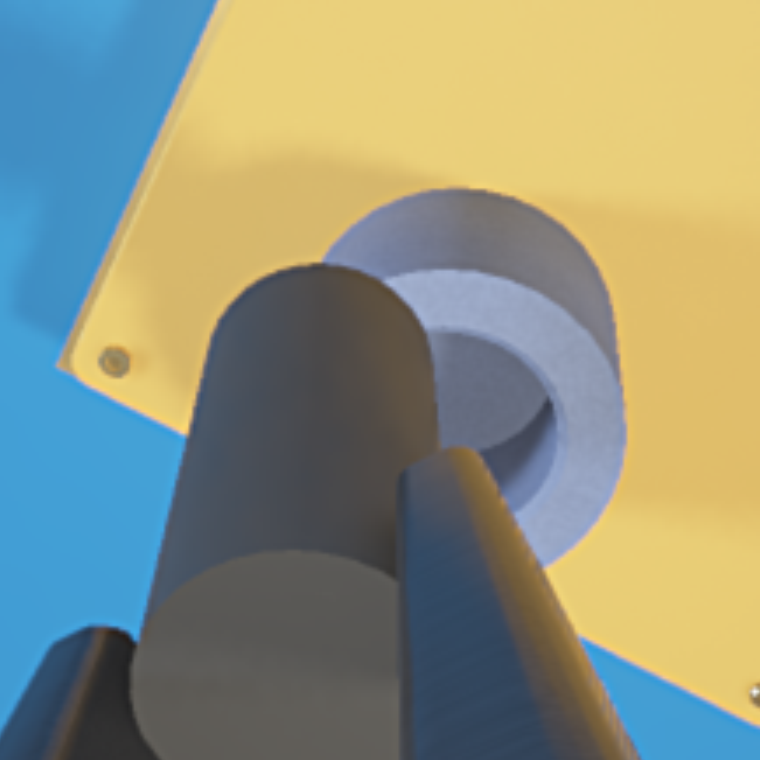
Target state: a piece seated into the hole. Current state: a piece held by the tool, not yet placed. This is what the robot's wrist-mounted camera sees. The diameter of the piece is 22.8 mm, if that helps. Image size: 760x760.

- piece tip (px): (319, 374)
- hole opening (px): (444, 442)
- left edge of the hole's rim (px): (334, 422)
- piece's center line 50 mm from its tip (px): (299, 645)
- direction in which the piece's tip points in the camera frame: [0.04, -0.54, 0.84]
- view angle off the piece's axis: 23°
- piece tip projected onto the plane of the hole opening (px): (333, 323)
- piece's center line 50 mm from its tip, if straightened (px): (239, 657)

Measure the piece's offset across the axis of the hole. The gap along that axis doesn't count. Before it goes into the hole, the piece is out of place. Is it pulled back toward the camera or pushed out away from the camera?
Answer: Pulled back

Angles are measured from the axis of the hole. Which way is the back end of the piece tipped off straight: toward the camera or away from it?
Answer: The back end is tipped toward the camera.

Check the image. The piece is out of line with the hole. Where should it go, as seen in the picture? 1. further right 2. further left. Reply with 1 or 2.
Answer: 1

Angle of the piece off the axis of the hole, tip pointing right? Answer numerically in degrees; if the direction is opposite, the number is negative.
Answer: -5
